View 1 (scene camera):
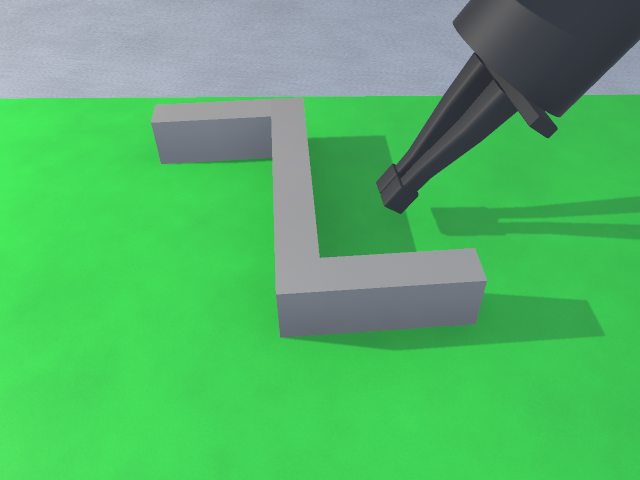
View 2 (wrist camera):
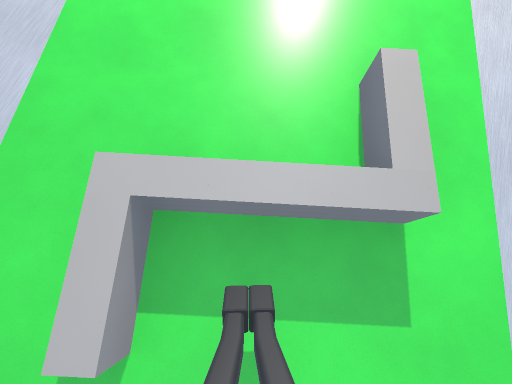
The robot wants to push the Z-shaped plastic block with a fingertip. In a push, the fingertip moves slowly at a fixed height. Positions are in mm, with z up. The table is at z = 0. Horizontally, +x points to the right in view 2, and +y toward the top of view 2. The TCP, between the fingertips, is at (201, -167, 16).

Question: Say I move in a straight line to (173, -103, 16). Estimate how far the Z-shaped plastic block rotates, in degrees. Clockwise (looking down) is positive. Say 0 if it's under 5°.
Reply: 14

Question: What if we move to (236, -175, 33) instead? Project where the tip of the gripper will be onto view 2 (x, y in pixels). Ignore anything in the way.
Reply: (337, 324)
